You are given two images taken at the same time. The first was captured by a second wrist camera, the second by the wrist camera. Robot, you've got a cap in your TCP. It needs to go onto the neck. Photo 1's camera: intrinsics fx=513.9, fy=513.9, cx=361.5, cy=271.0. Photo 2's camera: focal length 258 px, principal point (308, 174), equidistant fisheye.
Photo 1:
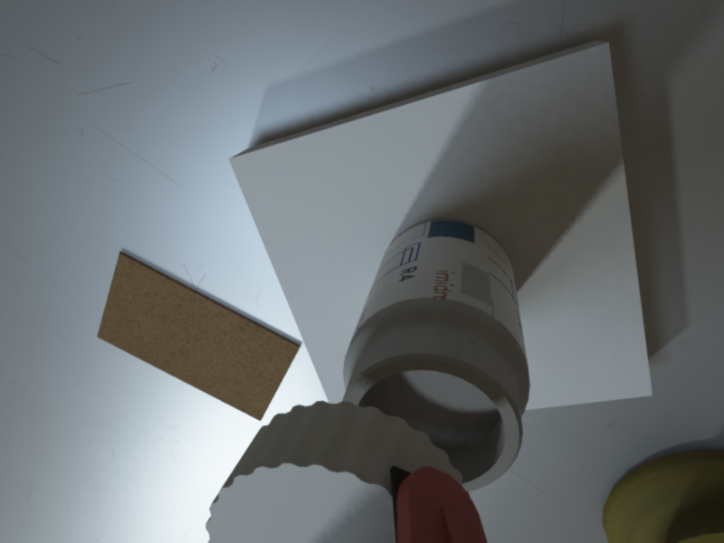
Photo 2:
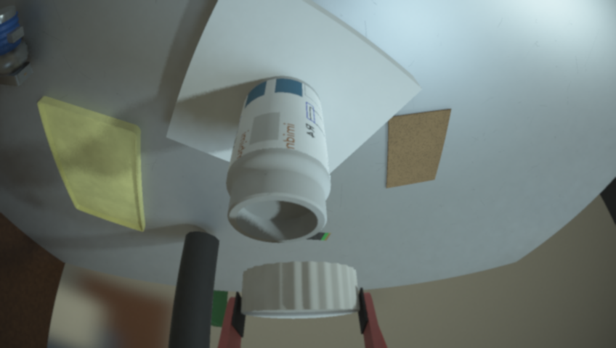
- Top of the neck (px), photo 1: (427, 431)
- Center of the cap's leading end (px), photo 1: (353, 497)
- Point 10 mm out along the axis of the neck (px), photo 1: (424, 458)
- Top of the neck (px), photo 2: (276, 223)
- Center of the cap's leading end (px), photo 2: (299, 276)
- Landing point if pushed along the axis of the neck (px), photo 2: (298, 233)
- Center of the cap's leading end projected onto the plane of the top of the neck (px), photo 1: (371, 426)
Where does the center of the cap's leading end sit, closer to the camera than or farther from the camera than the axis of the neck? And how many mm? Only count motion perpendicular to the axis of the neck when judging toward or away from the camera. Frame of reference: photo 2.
11.5 mm farther
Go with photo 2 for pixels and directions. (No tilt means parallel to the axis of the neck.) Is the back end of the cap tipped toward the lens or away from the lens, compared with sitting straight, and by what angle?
Away from the lens, 4°
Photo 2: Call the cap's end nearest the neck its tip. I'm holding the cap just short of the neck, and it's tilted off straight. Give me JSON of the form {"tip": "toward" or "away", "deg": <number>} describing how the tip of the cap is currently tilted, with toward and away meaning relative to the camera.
{"tip": "toward", "deg": 4}
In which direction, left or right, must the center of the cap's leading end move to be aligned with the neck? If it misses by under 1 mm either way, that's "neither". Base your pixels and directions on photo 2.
Left
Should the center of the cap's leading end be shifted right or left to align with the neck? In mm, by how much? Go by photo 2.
11.6 mm left
